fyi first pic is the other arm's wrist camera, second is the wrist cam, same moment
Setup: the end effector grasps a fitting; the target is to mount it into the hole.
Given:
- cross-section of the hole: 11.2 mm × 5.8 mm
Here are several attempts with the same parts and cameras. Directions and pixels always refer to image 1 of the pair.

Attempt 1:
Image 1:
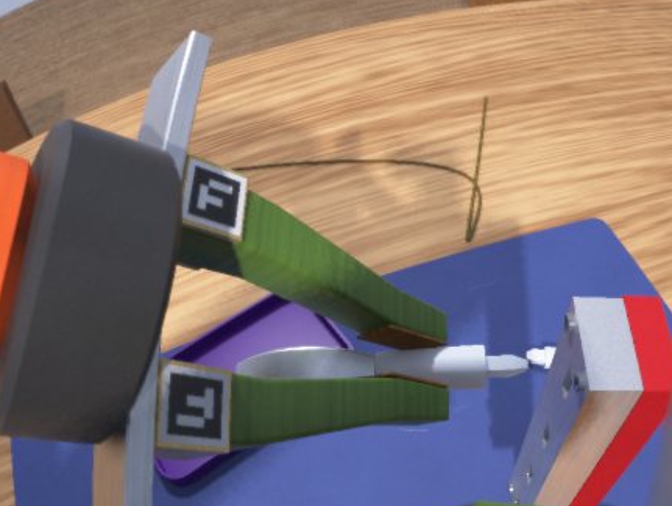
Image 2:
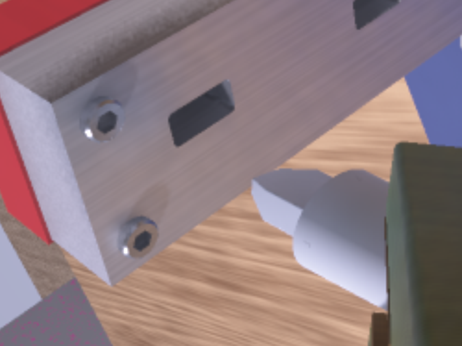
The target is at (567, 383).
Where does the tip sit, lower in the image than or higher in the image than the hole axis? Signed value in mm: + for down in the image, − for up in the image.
-5.6

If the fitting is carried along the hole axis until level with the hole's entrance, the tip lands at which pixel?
(564, 365)

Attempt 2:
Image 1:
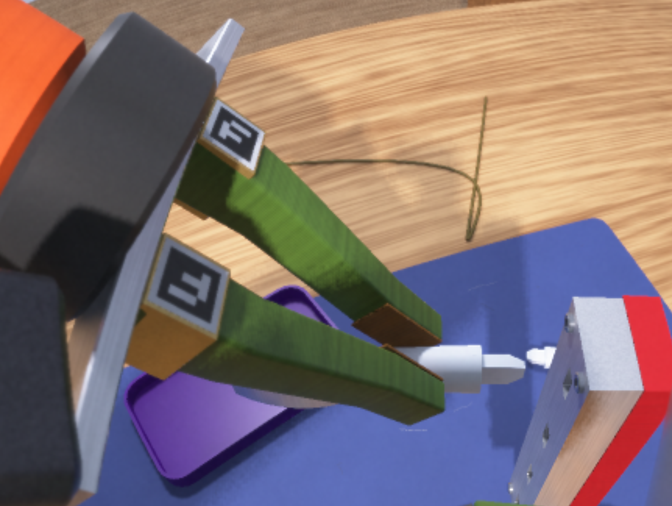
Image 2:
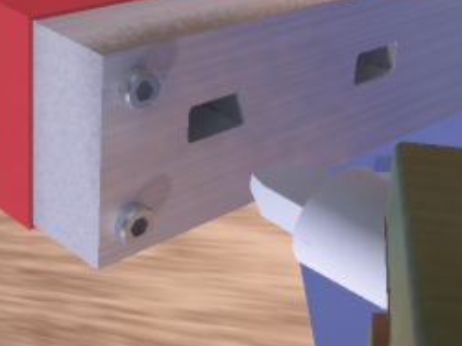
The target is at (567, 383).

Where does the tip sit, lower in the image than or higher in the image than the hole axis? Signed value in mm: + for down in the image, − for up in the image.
-4.3

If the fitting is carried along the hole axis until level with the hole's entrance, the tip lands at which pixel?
(568, 369)

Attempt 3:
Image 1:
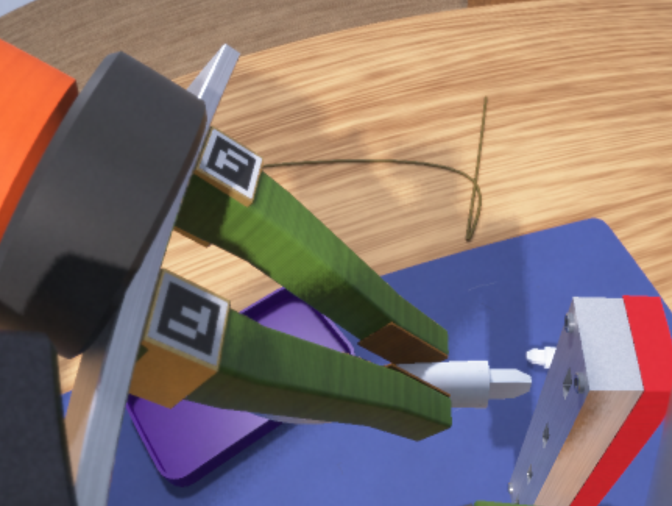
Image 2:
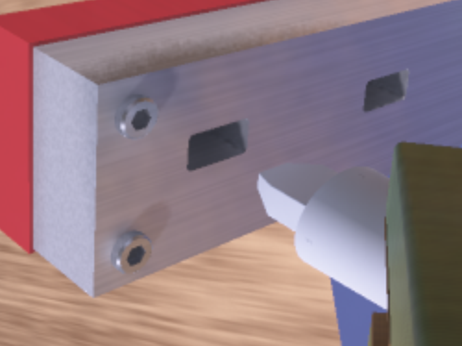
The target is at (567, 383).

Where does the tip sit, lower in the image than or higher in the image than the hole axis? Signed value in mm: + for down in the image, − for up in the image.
0.0

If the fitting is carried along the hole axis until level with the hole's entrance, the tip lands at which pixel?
(567, 383)

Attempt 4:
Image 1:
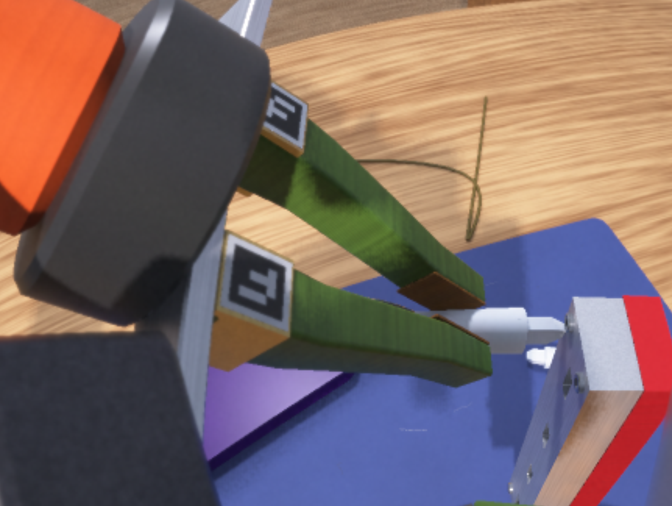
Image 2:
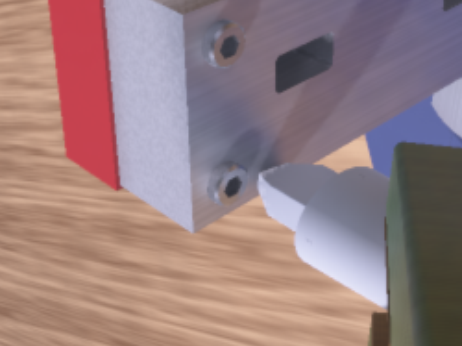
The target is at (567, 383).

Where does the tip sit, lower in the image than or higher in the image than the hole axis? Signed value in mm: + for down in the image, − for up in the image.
-16.2

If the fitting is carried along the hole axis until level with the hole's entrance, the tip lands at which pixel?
(564, 331)

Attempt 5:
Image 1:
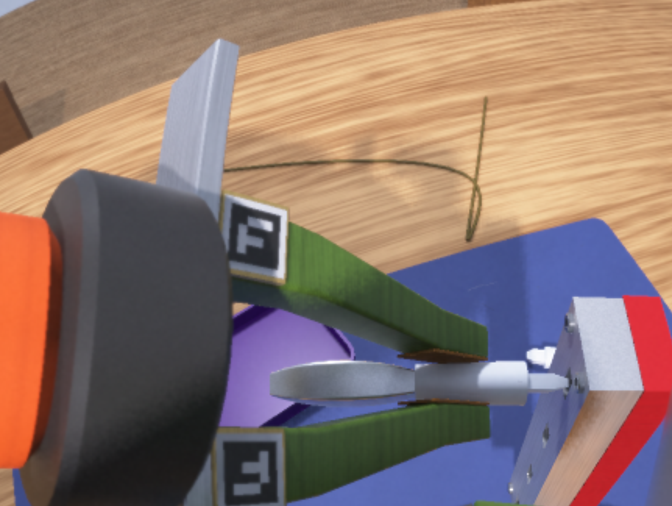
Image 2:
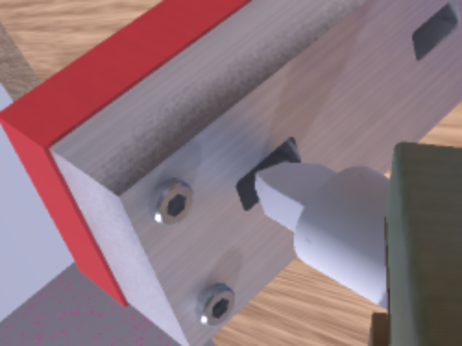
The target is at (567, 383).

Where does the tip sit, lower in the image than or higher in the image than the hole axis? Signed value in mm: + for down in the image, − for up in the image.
-0.1

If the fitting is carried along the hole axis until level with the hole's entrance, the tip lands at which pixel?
(567, 383)
